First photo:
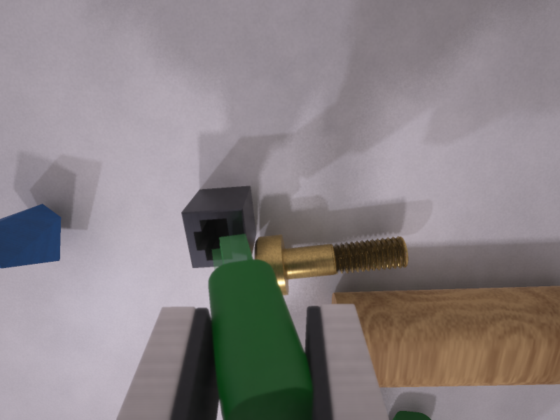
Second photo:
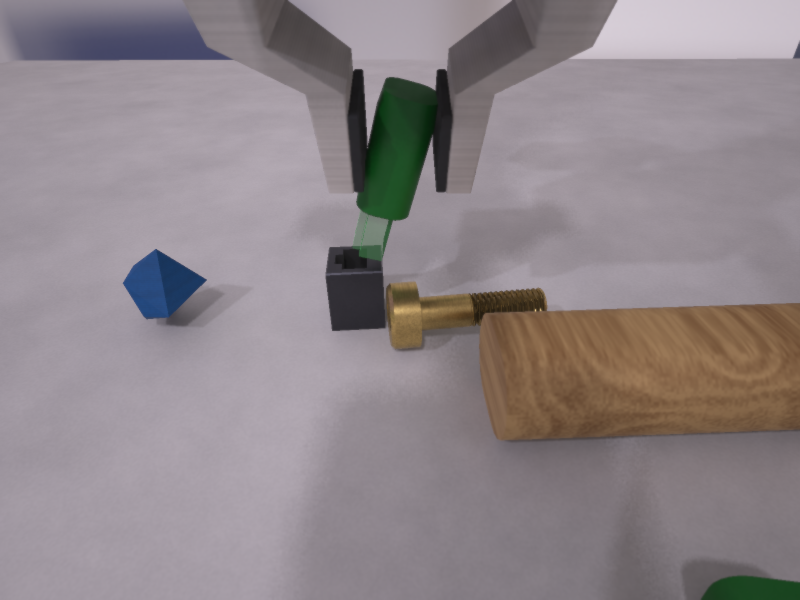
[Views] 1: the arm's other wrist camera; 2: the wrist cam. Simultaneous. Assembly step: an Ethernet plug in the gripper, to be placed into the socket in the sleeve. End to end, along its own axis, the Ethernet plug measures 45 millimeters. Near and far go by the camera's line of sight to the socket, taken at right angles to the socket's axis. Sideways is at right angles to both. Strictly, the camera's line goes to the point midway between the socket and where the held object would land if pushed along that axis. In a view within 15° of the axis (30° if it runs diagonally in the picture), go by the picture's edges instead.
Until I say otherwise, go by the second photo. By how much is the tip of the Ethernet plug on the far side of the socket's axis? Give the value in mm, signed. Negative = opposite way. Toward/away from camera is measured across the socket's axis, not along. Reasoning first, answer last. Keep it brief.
The second photo: tip at (371, 248), socket at (354, 258)
The first photo: tip at (234, 254), socket at (216, 240)
Let g be the gap along the axis, d the offset away from the second photo's camera, and s the offset to the right in the second photo
s ≈ 5.1 mm
In the second photo it looks 2.7 mm out along the axis: 0.88 g + 0.48 d - 0.01 s = 2.7
In the first photo it looks 1.6 mm out along the axis: 0.48 g - 0.74 d - 0.46 s = 1.6
Solving: g = 4.5 mm, d = -2.4 mm
So: -2.4
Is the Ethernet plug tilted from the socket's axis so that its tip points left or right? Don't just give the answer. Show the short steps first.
Tip at (371, 248)
30 mm back along its center line: (396, 151)
If it were straight, that would be at (365, 143)
The difference has a component of 29.6 px right
At about 3.92 px/mm, that's 29.6 / 3.92 = 7.6 mm
Its tail end leans asin(7.6 / 30) = 15° that way, so its tip points left
So: Left
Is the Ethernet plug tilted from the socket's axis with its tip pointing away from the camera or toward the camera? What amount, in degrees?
Away, 8°
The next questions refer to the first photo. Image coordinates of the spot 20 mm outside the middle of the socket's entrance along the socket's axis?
(198, 281)
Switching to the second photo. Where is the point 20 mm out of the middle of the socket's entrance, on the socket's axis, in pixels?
(349, 194)
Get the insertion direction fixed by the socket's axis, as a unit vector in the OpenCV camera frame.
[0.02, 0.83, 0.55]
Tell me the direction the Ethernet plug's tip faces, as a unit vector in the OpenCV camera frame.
[-0.24, 0.75, 0.62]
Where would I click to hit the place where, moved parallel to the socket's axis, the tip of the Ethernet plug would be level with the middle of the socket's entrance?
(372, 261)
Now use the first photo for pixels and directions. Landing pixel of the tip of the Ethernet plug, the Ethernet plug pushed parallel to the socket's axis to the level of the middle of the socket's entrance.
(236, 246)
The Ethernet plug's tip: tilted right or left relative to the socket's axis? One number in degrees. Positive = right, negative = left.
-16
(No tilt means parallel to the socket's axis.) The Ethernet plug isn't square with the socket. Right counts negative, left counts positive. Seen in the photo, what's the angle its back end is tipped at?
-16°
